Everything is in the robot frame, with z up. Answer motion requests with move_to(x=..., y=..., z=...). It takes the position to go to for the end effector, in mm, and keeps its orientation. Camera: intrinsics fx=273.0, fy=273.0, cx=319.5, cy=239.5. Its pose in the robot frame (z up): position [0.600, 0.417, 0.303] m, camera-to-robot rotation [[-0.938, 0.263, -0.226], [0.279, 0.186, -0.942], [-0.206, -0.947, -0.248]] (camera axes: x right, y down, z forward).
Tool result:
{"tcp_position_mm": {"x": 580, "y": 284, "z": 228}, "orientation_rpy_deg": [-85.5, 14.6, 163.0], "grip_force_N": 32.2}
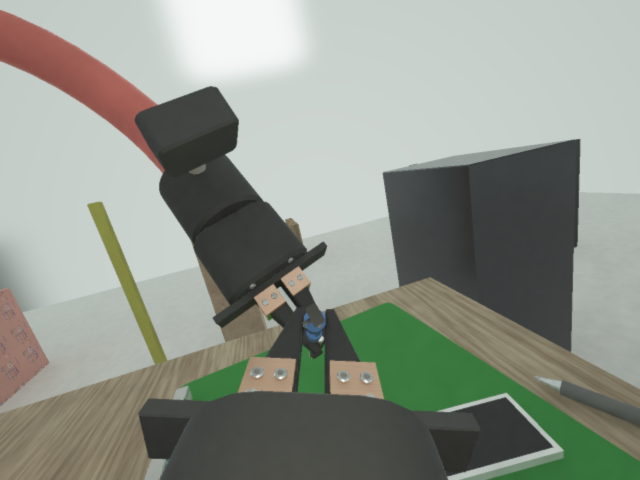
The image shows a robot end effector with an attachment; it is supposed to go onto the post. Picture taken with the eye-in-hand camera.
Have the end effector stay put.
move_to(x=580, y=284, z=228)
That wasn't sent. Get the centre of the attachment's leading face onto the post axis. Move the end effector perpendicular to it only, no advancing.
move_to(x=574, y=284, z=228)
